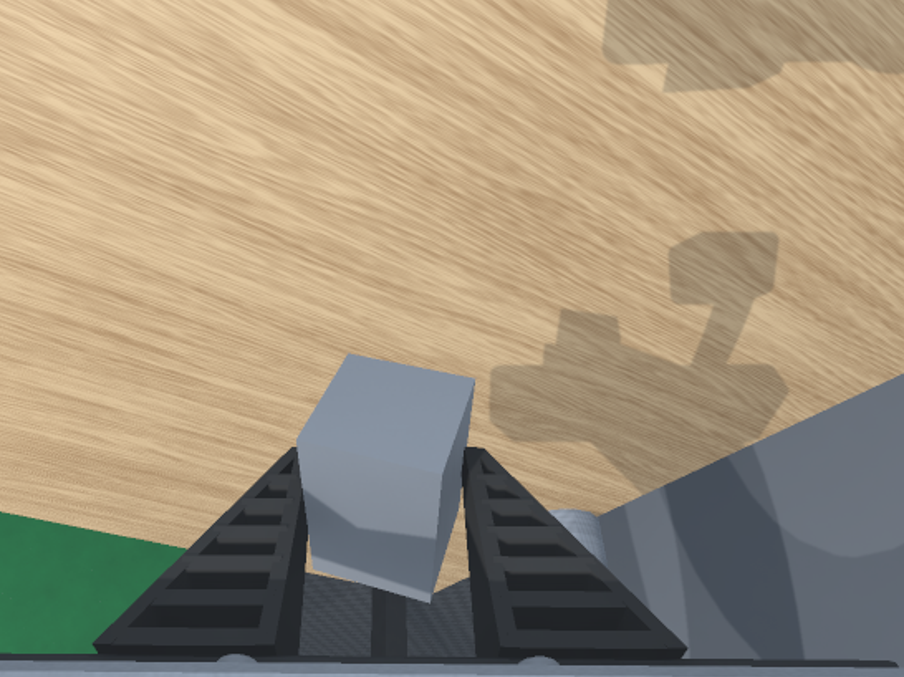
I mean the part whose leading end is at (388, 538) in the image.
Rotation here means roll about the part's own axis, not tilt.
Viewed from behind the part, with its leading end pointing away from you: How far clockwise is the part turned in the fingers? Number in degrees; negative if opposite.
+18
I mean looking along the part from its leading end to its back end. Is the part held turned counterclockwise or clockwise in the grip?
counterclockwise
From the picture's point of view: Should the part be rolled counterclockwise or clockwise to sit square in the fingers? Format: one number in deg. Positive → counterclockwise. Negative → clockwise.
+18
